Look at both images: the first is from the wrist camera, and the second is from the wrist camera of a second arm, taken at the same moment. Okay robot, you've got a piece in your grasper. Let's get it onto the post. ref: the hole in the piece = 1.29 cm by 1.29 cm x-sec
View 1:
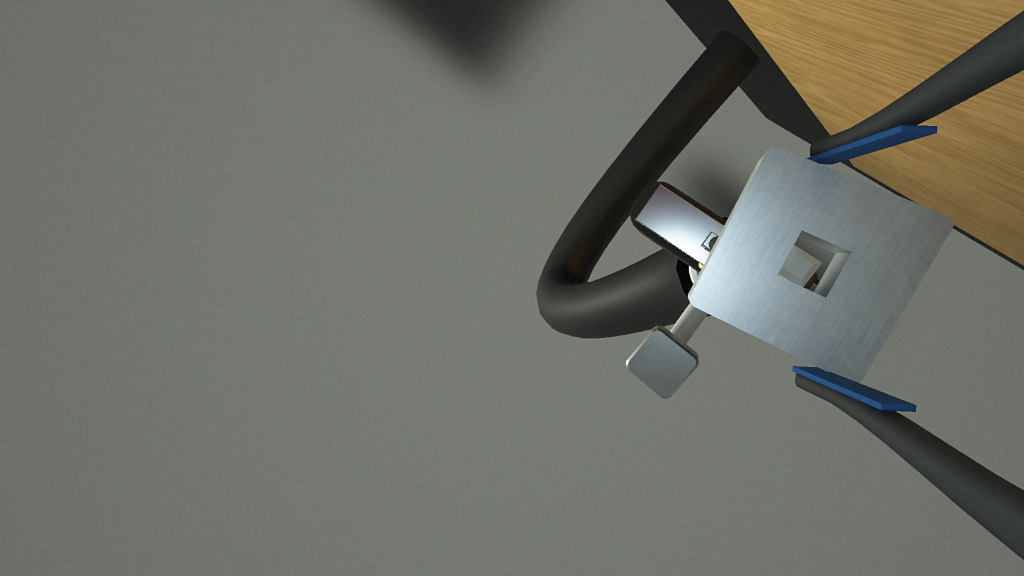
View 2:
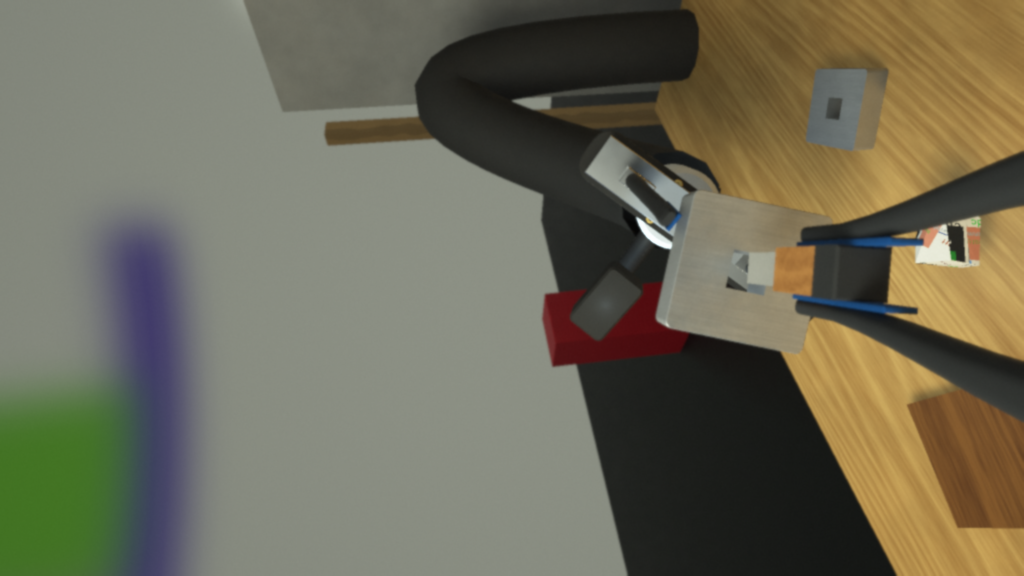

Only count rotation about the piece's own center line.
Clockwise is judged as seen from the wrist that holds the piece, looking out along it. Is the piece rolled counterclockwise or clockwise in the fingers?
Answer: clockwise
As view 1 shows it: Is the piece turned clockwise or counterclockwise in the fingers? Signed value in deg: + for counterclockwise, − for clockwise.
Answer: -24
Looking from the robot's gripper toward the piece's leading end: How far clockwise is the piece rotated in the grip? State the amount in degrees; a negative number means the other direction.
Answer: 24
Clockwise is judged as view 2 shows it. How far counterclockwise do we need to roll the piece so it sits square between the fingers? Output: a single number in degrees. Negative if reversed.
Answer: -24
